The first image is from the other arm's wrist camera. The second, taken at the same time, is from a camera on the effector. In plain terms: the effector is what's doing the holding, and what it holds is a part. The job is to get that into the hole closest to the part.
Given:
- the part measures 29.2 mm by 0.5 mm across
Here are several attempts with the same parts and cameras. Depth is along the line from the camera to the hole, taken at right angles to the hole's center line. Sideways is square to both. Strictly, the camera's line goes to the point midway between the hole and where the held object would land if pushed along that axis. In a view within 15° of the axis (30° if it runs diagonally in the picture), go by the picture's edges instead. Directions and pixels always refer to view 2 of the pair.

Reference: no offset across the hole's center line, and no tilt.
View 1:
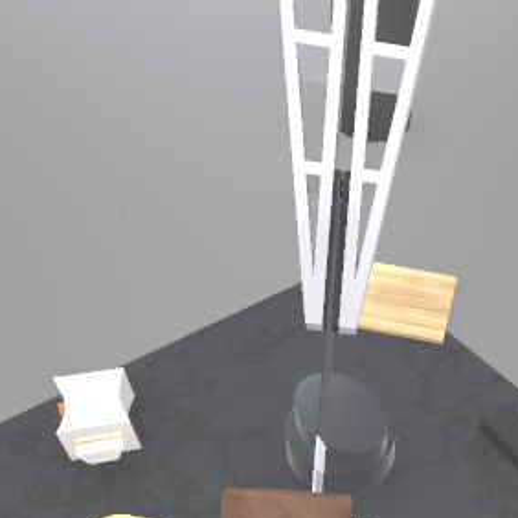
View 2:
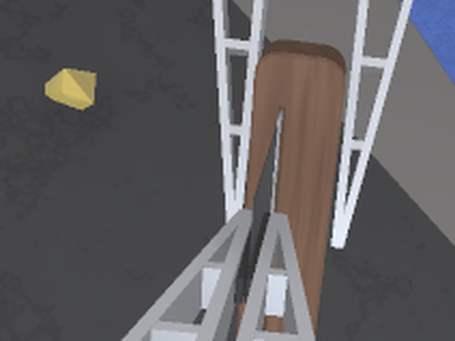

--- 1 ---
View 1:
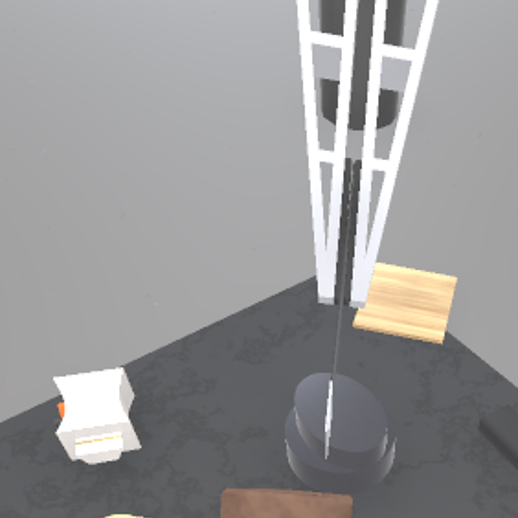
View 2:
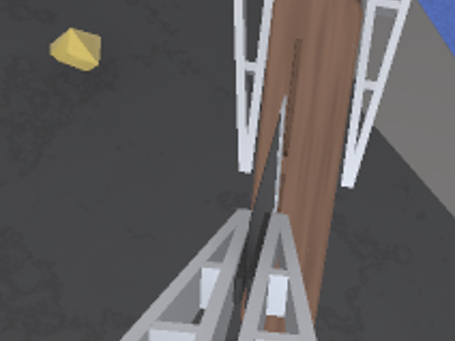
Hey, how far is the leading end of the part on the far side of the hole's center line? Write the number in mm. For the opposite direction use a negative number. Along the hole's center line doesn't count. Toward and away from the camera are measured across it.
+10
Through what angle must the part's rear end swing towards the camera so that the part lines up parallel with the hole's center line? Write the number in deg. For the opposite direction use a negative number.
+8
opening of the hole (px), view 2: (291, 100)

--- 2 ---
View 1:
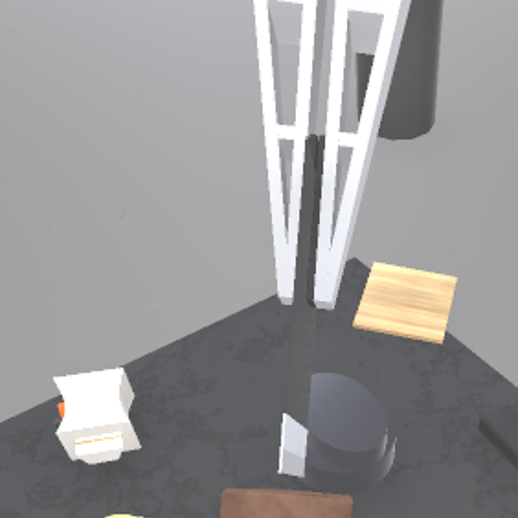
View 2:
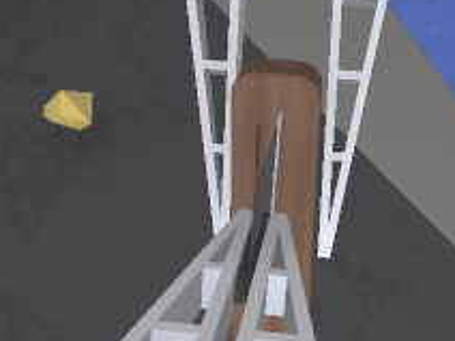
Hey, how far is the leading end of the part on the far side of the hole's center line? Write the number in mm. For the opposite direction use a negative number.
-7
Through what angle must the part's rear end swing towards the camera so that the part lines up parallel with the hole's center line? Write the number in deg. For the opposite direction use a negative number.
0
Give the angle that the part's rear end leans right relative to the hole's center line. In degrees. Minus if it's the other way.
0
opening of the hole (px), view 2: (258, 183)

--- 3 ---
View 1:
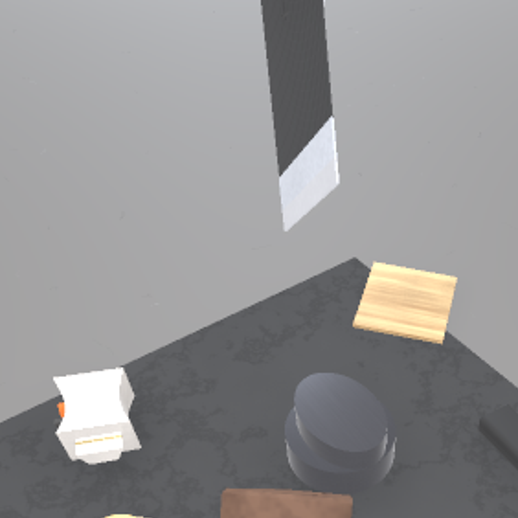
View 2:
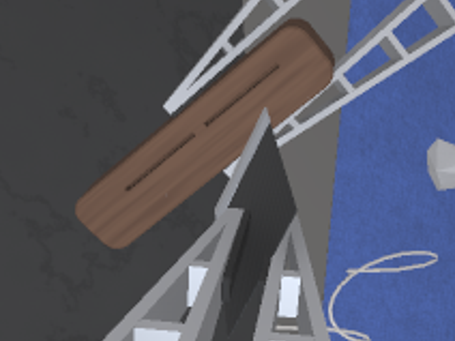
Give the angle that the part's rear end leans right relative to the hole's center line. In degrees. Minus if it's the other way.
+12
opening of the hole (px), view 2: (240, 95)
